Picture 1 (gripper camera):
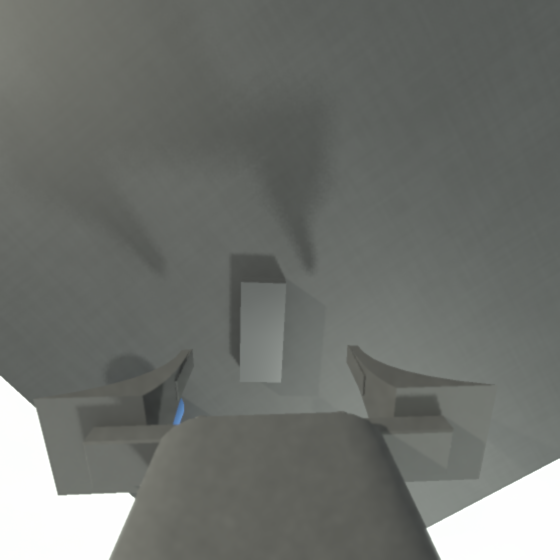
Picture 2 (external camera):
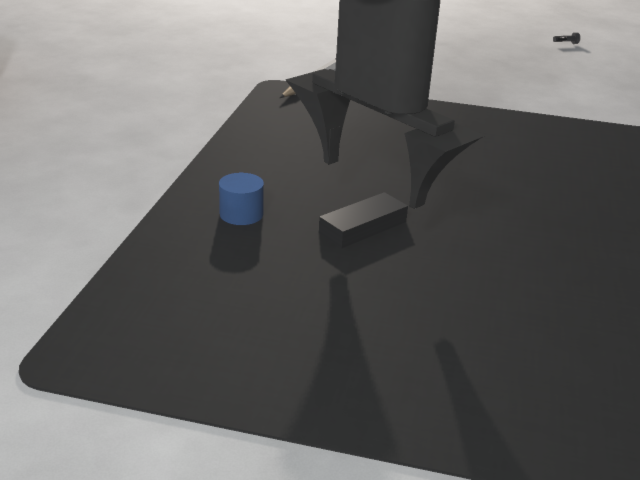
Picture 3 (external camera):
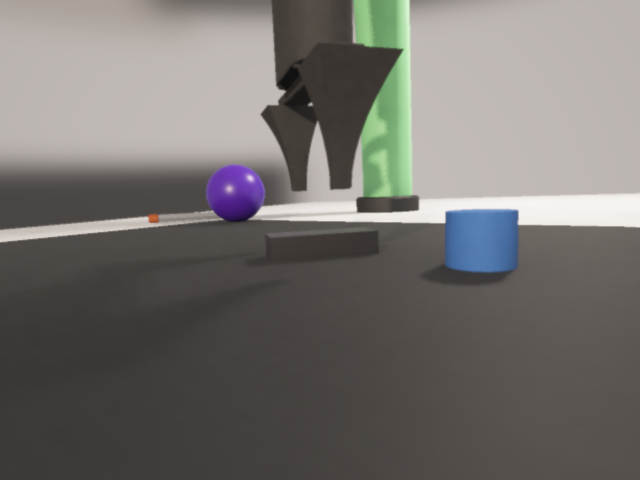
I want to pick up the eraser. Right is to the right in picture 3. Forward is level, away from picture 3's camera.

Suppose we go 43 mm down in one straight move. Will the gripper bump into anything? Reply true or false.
true
